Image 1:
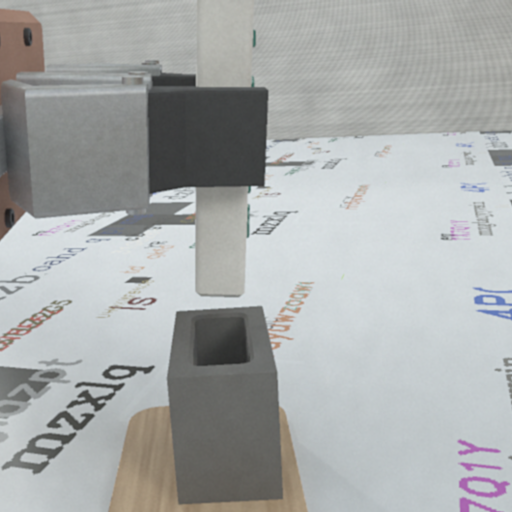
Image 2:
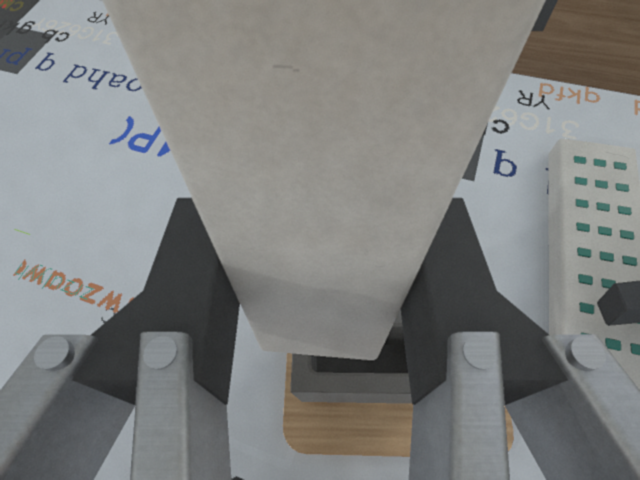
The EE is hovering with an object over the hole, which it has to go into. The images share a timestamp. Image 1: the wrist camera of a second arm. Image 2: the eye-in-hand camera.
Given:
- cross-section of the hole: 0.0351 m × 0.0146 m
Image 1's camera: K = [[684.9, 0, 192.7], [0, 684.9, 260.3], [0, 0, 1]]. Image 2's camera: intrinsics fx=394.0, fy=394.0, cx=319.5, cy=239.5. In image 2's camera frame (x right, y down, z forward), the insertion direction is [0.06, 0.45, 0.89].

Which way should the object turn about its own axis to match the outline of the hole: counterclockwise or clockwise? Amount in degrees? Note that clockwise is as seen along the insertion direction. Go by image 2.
counterclockwise, 3°
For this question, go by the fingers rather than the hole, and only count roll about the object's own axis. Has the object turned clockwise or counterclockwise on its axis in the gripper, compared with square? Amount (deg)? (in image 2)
clockwise, 5°
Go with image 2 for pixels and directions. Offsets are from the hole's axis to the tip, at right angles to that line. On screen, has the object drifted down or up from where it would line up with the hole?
Up
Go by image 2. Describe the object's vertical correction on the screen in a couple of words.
Move it down
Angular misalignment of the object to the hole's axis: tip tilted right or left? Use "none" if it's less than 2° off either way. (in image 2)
left
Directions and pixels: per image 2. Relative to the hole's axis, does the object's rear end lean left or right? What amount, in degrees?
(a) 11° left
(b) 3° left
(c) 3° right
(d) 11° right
c
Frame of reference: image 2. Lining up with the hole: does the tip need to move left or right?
right
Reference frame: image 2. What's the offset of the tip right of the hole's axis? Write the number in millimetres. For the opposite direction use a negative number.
-13.9
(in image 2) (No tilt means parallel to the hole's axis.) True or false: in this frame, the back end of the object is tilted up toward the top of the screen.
True
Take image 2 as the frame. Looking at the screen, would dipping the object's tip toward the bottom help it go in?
No
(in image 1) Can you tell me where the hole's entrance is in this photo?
(220, 336)
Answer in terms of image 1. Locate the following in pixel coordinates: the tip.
(222, 276)
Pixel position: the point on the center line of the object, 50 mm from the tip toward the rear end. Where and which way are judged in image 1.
(225, 97)
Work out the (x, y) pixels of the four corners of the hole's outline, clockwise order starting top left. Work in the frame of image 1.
(194, 316), (244, 313), (250, 361), (191, 365)
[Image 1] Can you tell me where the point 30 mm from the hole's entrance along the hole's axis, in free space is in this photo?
(213, 229)
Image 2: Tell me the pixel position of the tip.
(319, 334)
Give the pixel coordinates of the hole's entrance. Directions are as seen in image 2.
(366, 348)
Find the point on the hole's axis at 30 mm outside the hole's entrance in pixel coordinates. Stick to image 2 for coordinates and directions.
(371, 323)
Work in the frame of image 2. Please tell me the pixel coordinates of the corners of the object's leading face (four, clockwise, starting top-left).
(269, 312), (373, 321), (373, 356), (264, 347)
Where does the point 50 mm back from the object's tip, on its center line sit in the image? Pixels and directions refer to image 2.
(319, 247)
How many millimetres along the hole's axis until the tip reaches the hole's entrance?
12.7 mm
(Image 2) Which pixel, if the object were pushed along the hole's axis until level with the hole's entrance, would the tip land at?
(322, 343)
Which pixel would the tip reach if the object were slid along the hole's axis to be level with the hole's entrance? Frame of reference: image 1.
(224, 318)
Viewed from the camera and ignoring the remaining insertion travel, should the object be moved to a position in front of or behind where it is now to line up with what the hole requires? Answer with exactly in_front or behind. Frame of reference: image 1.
in_front
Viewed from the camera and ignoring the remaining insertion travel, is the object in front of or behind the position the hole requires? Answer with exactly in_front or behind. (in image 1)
behind
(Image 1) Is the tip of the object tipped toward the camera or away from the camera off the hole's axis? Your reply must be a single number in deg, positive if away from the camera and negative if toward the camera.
+3
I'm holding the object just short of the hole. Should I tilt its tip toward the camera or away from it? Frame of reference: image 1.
Toward the camera.
